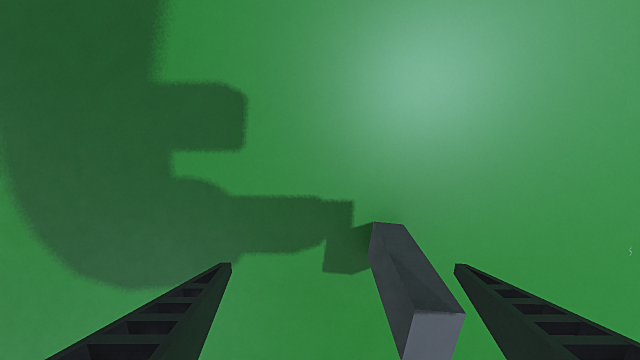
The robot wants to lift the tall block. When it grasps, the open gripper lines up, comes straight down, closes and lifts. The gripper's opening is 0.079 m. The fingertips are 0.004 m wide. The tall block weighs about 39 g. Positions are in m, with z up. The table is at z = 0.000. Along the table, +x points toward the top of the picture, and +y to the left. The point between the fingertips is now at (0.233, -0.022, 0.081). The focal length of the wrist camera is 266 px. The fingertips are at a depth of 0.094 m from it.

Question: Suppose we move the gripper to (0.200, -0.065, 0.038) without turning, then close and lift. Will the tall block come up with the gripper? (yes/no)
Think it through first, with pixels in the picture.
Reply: Open fingertips: (341, 272) and (485, 273)
Their height above the table: 0.038 m
Way in: clear.
The fingers overlap it by 0.040 m from their tips.
Width at the pads: 0.023 m
Once gripped, the pads press on it head-on.
Weight: about 39 g
Center of mass: (402, 277), 0.002 m horizontally from the middle of where it's gripped
The pads can hold that.
Answer: yes

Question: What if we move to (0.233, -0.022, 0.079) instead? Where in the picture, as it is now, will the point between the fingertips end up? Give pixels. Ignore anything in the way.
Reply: (343, 265)

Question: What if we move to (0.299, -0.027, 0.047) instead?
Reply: (353, 76)
